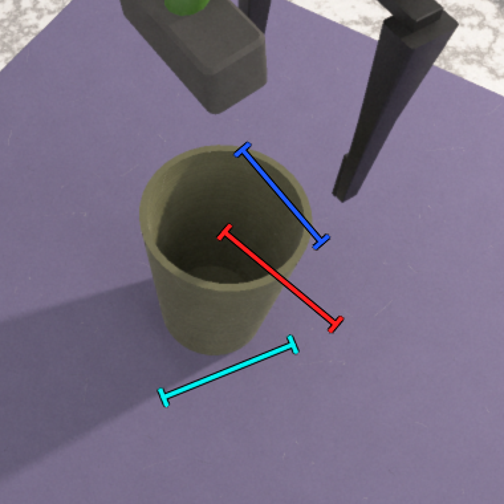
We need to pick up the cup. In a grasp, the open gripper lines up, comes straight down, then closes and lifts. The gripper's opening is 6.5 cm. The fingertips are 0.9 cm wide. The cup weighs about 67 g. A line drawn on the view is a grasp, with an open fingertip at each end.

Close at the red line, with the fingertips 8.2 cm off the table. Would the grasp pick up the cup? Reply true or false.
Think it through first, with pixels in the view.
Open fingertips: [224, 232] and [335, 324]
Way in: clear.
The fingers overlap it by 1.3 cm from their tips.
Width at the pads: 0.4 cm
Once gripped, the pads press on it head-on.
Weight: about 67 g
Center of mass: [217, 267], 3.7 cm horizontally from the middle of where it's gripped
The pads can hold that.
Answer: true
